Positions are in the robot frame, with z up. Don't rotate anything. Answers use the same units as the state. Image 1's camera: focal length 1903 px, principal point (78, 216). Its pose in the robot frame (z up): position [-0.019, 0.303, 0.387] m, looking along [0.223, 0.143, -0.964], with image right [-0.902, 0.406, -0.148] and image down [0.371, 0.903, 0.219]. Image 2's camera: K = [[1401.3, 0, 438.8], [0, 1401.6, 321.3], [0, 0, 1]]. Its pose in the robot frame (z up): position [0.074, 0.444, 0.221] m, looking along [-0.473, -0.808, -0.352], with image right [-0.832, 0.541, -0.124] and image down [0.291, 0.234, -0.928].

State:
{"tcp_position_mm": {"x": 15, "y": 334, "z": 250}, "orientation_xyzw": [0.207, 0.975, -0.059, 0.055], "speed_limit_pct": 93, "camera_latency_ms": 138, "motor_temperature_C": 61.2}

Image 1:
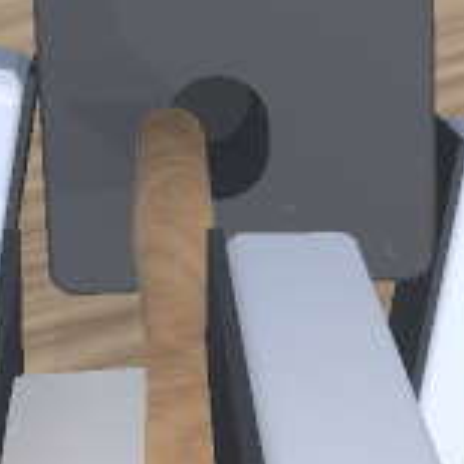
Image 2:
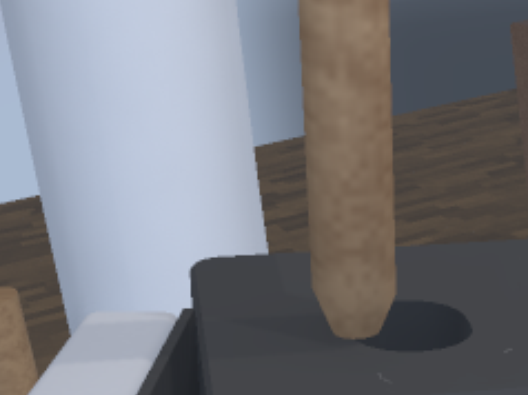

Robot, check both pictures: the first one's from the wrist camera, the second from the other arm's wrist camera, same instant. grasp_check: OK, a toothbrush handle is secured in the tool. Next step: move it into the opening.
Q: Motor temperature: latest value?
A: 61.2 C
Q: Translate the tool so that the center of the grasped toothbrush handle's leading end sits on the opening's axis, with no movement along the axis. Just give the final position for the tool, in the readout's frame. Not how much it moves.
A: {"x": 10, "y": 336, "z": 249}
